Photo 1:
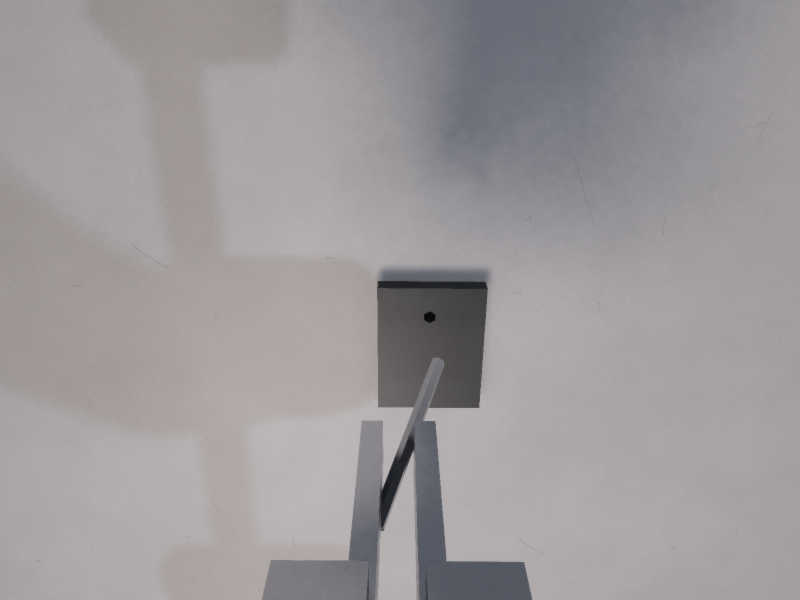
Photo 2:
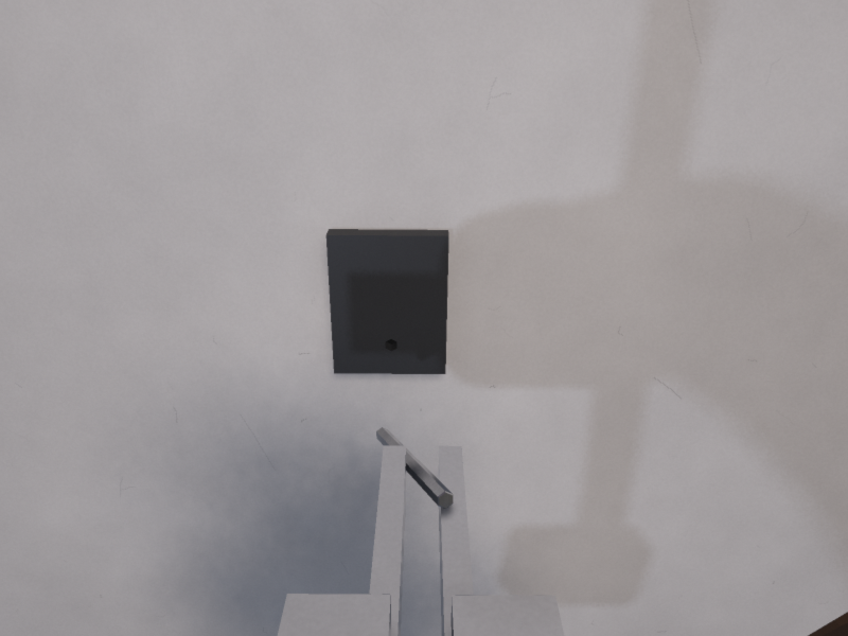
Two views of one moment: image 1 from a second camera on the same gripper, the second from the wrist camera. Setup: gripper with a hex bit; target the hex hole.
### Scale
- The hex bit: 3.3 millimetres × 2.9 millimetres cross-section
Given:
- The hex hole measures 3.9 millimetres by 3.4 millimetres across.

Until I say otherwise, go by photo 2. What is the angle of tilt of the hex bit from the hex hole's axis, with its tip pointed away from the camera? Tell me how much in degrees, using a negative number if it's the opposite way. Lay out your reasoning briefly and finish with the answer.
Tip at [382, 433]
30 mm back along its center line: [421, 474]
If it were straight, that would be at [373, 522]
The difference has a component of 41.8 px towards the camera
At about 4.06 px/mm, that's 41.8 / 4.06 = 10.3 mm
Its back end leans asin(10.3 / 30) = 20° that way, so its tip points away from the camera
=> 20
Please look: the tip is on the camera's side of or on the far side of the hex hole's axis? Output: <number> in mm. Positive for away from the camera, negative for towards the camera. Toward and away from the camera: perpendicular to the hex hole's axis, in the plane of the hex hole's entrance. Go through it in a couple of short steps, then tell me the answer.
Photo 2: tip at [382, 433], hex hole at [391, 345]
Photo 1: tip at [438, 361], hex hole at [429, 317]
Let g be the gap along the axis, d the offset away from photo 2's camera, and s the offset to the right in photo 2
s ≈ 0.0 mm
In photo 2 it looks 21.0 mm out along the axis: 0.46 g + 0.89 d = 21.0
In photo 1 it looks 10.8 mm out along the axis: 0.45 g - 0.87 d - 0.18 s = 10.8
Solving: g = 34.8 mm, d = 5.6 mm
=> 5.6
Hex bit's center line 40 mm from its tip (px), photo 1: [383, 508]
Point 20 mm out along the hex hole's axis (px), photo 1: [432, 351]
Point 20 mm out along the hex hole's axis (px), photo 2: [387, 381]
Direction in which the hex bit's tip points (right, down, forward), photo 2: [-0.31, -0.10, 0.95]
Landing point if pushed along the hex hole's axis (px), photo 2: [389, 362]
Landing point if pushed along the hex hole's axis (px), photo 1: [432, 300]
